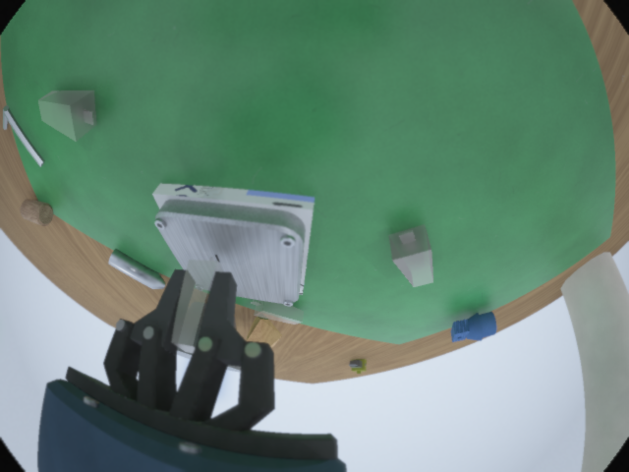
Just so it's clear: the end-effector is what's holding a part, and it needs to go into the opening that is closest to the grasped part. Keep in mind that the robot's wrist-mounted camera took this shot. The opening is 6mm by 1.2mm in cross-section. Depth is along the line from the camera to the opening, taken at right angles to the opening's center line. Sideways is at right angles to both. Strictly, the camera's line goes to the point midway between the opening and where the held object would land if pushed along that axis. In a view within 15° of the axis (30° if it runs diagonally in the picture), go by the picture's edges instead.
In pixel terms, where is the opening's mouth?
[217, 258]
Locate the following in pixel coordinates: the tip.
[213, 260]
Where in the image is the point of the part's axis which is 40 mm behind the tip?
[189, 349]
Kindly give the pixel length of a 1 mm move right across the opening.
2.2
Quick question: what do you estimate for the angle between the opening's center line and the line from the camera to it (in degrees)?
62.0 degrees
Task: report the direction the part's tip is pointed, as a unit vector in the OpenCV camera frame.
[0.00, -0.72, 0.70]
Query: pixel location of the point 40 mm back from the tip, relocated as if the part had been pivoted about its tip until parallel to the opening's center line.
[185, 349]
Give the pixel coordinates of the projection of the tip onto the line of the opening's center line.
[215, 262]
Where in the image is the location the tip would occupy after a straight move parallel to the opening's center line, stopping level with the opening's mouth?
[215, 256]
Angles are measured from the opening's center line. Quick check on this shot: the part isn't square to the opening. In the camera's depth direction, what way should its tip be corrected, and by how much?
Toward the camera, 6.4°
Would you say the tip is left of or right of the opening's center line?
left
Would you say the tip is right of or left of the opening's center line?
left
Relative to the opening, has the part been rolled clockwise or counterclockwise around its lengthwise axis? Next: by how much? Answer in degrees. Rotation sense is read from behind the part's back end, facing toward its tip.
Can't tell exactly from this view: probably between 5.0 degrees clockwise and 31.0 degrees counterclockwise. I'd look again from closer, or from another side.
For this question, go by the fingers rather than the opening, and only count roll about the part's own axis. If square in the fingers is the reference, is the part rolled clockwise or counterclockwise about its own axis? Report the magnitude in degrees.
Can't tell exactly from this view: probably between 28.0 degrees clockwise and 8.0 degrees counterclockwise. A closer look or another angle would help.
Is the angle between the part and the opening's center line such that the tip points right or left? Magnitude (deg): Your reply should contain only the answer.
left, 2.0 degrees
